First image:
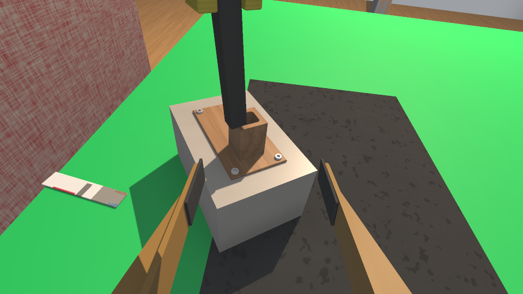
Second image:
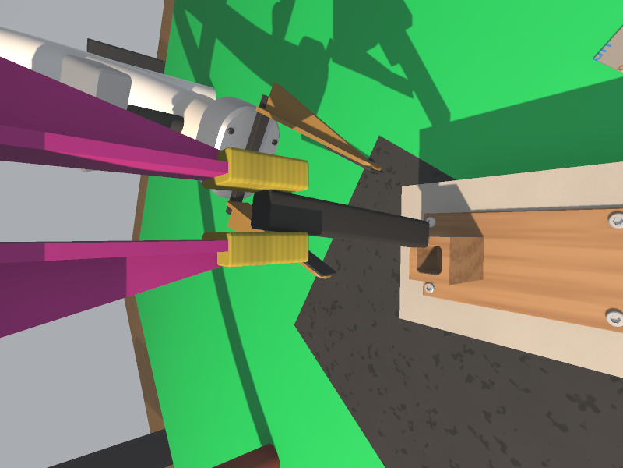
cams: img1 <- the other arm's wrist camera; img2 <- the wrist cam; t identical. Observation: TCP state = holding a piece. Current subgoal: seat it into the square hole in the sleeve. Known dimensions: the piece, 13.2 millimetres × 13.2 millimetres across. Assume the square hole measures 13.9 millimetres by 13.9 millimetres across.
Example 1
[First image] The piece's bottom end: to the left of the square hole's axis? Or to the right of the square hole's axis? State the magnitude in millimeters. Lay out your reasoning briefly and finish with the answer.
Tip at (235, 121), square hole at (248, 117)
Gap along the axis ≈ 3.1 mm
Pushed straight in, it lands at (235, 125)
Its miss has a component of 11.9 px left
Scale that way ≈ 1.33 px/mm
Offset = 11.9 / 1.33 = 8.9 mm
Answer: left, 8.9 mm
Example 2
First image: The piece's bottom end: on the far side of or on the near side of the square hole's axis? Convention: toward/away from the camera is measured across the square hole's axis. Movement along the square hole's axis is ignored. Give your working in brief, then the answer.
The first image: tip at (235, 121), square hole at (248, 117)
The second image: tip at (417, 234), square hole at (428, 259)
Let g be the gap along the axis, d the offset away from the first image's camera, and s the offset to the right in the first image
s ≈ -9.0 mm
In the first image it looks -3.4 mm out along the axis: 0.8 g + 0.6 d + 0.02 s = -3.4
In the second image it looks 3.9 mm out along the axis: 0.55 g - 0.68 d + 0.48 s = 3.9
Solving: g = 3.1 mm, d = -9.6 mm
Answer: near side
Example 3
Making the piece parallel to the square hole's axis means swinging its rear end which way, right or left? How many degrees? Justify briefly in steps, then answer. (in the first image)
Tip at (235, 121)
50 mm back along its center line: (230, 56)
If it were straight, that would be at (237, 55)
The difference has a component of 7.0 px left
At about 1.7 px/mm, that's 7.0 / 1.7 = 4.1 mm
Its rear end leans asin(4.1 / 50) = 5° that way, so its tip points right
Answer: right, 5°
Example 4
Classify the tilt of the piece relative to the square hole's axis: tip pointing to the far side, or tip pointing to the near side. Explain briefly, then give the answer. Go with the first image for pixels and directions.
If it were straight, the piece would be seen about 52° from end-on
It's seen about 50° from end-on
Its rear end leans 52 - 50 = 2° to the near side, so its tip points to the far side
Answer: far side
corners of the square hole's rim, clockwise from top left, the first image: (235, 114), (252, 111), (260, 121), (243, 125)
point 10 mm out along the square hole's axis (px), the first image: (248, 107)
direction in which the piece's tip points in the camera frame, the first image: [-0.01, 0.69, 0.72]
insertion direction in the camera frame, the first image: [-0.09, 0.73, 0.68]
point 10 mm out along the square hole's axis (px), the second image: (416, 260)
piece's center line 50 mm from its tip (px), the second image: (344, 222)
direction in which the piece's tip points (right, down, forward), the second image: [0.79, 0.10, 0.60]
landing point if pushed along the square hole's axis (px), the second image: (420, 234)
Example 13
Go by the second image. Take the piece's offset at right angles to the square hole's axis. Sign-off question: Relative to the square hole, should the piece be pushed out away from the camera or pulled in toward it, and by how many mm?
In toward the camera, 3.5 mm
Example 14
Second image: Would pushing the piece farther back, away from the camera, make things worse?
Yes
